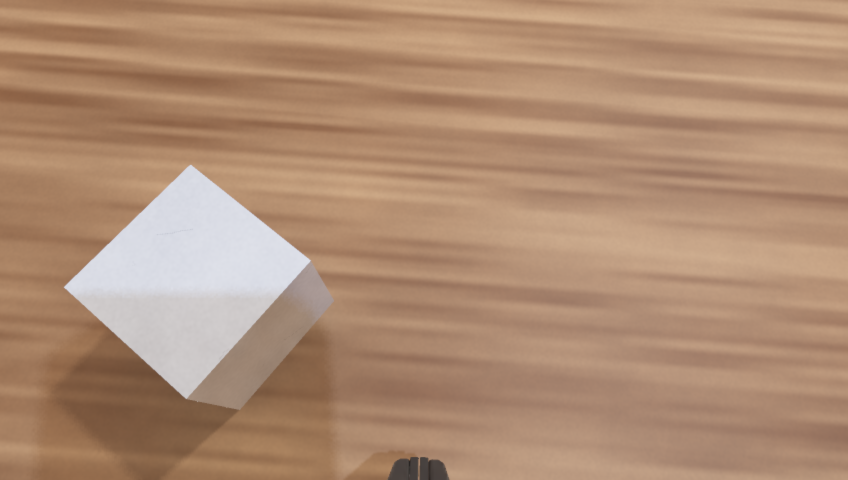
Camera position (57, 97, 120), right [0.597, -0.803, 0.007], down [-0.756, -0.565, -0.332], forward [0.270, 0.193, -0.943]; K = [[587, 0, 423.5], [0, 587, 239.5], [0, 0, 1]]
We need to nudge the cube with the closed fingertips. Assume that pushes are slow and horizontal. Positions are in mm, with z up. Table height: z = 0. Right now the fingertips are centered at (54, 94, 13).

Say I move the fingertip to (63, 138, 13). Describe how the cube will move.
It slides, and turns counterclockwise by about 20° (seen from above).
